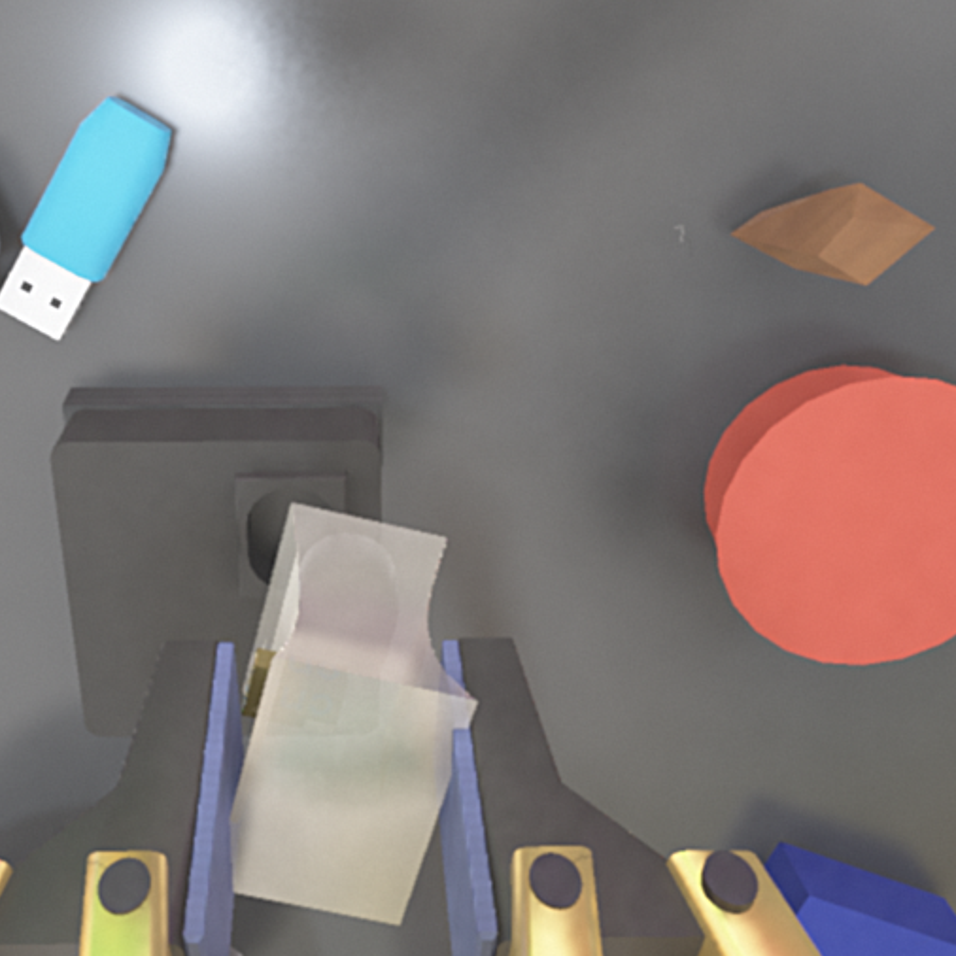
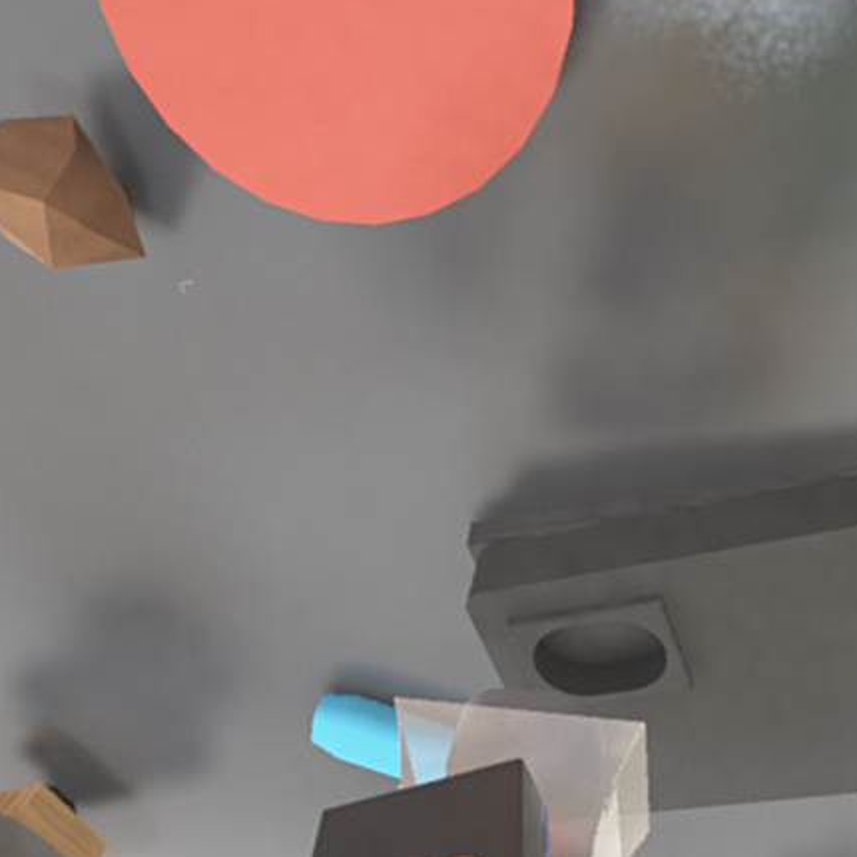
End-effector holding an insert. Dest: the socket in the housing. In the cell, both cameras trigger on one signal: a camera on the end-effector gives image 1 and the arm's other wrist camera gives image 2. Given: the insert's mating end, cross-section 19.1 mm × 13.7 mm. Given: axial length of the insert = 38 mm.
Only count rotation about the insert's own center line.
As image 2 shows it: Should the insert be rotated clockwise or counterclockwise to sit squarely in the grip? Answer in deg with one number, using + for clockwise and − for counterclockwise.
-14

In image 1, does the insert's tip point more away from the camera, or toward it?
away

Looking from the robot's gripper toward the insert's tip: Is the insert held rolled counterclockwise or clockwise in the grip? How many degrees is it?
clockwise, 14°

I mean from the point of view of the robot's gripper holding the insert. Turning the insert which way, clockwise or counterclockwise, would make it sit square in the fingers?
counterclockwise
